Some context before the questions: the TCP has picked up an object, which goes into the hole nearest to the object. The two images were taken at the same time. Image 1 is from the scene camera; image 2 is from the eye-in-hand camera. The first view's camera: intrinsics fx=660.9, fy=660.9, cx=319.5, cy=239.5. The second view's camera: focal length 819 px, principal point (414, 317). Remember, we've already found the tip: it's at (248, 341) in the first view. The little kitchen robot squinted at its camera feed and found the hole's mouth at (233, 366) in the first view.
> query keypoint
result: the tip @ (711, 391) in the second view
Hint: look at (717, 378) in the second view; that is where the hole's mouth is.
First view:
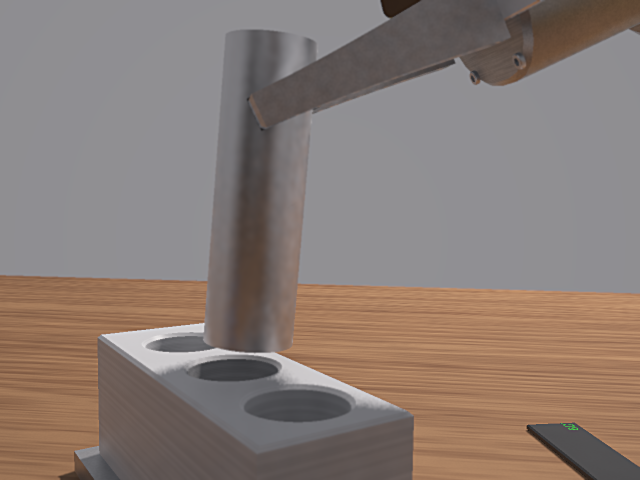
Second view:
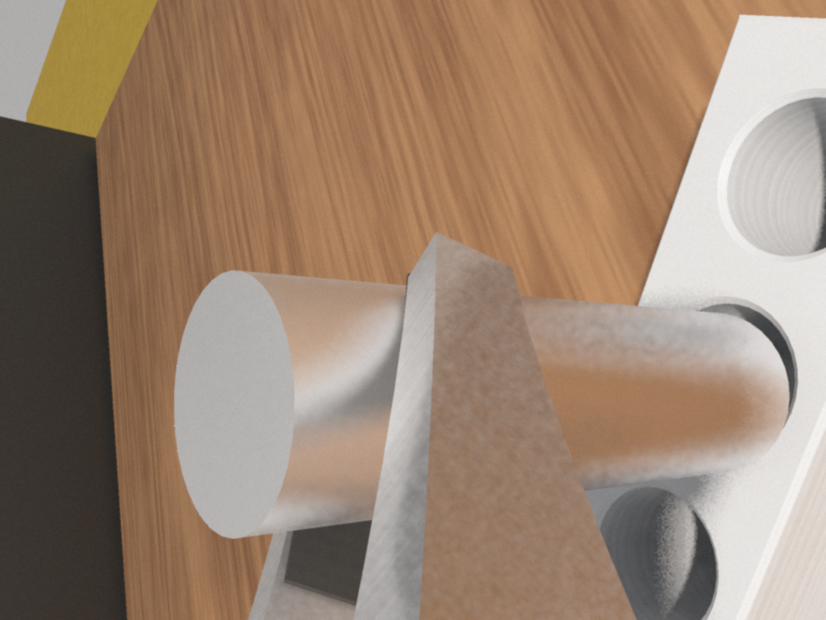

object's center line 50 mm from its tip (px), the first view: (260, 182)
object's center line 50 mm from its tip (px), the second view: (511, 396)
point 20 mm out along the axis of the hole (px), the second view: (649, 371)
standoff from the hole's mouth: 0.0078 m
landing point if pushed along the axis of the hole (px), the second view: (736, 394)
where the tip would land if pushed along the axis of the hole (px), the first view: (248, 365)
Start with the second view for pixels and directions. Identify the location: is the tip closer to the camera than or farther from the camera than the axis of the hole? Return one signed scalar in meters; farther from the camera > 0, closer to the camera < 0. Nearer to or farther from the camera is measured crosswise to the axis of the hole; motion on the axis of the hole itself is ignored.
-0.0041
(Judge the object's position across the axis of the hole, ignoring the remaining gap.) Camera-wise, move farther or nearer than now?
Farther
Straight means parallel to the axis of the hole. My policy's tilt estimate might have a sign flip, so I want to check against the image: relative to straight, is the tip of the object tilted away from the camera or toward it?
The tip is tilted away from the camera.
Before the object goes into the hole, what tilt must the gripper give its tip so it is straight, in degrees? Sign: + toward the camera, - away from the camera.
+3°
